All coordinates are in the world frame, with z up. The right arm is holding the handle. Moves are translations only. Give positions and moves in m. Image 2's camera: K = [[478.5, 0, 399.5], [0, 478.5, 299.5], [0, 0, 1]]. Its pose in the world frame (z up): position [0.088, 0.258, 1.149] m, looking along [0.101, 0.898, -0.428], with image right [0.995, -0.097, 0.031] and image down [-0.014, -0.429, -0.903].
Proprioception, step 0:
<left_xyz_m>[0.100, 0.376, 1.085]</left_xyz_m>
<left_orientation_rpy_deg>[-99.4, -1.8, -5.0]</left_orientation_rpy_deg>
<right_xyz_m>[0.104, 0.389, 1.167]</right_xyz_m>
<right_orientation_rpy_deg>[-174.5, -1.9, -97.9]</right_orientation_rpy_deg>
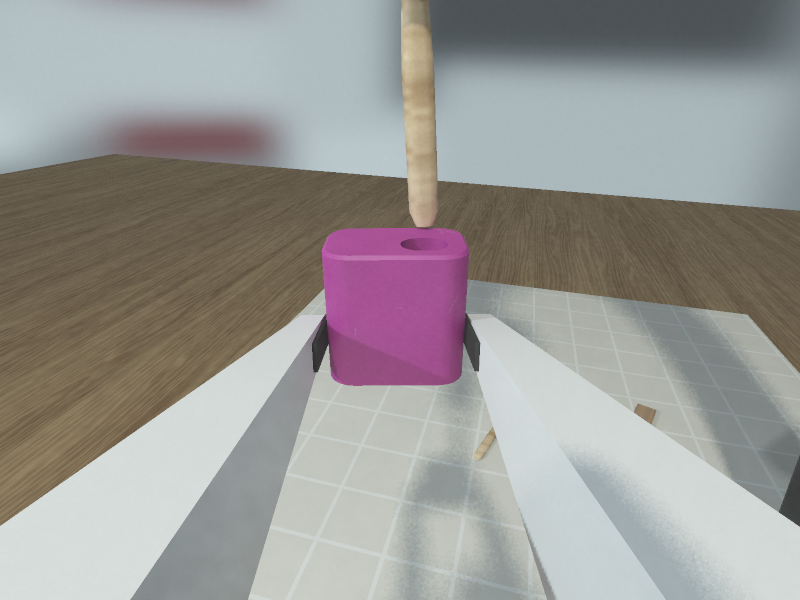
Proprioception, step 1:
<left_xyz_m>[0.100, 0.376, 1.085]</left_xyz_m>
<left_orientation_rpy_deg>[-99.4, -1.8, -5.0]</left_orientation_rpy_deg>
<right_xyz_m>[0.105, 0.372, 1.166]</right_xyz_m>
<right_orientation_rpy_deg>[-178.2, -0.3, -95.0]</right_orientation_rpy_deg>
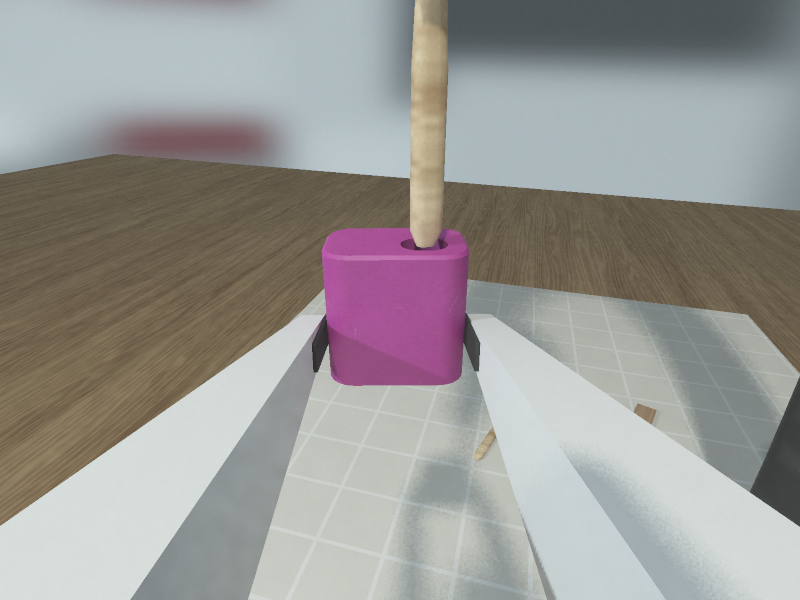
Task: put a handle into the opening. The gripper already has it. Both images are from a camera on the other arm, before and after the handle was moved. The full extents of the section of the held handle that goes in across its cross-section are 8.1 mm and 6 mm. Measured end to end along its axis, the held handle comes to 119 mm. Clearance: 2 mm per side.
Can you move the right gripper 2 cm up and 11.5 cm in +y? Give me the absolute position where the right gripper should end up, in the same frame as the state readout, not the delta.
[0.105, 0.487, 1.186]
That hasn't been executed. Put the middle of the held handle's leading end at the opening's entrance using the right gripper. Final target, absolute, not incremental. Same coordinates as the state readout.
[0.105, 0.373, 1.166]
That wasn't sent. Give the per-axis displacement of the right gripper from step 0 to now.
[0.001, -0.017, -0.001]
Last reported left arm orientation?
[-99.4, -1.8, -5.0]
